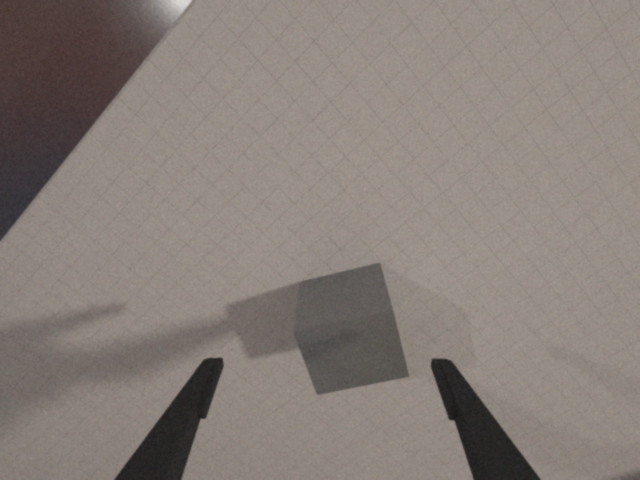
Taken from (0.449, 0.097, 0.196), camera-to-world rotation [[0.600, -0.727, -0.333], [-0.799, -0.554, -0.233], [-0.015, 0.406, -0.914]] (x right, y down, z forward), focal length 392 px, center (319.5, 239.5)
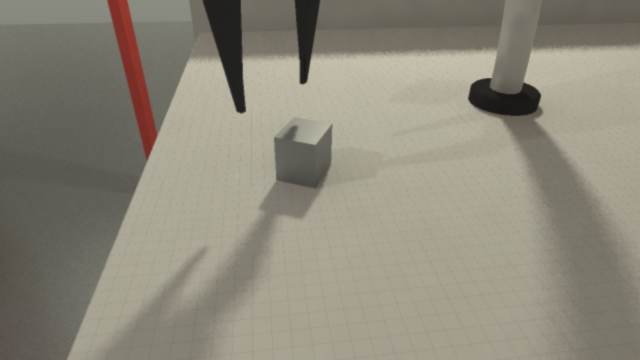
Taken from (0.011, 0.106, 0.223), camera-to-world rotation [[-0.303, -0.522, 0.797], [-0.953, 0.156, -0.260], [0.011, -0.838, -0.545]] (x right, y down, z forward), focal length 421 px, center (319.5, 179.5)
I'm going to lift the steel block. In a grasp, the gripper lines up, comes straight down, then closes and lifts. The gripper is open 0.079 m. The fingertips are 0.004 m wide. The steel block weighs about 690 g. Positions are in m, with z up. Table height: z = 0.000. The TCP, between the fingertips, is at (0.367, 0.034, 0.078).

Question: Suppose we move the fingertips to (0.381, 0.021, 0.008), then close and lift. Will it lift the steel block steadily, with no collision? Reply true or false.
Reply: false
